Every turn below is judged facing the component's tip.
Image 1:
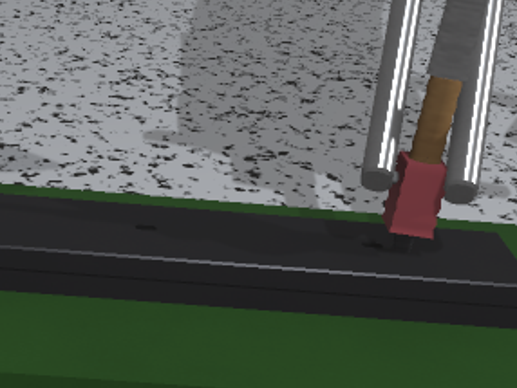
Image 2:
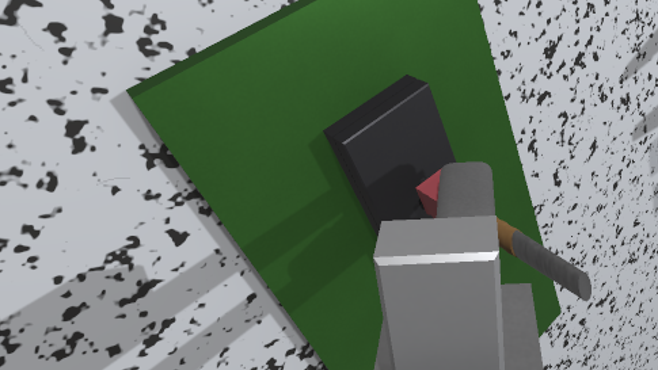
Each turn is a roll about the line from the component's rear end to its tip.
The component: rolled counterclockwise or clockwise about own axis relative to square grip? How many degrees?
13.5 degrees clockwise
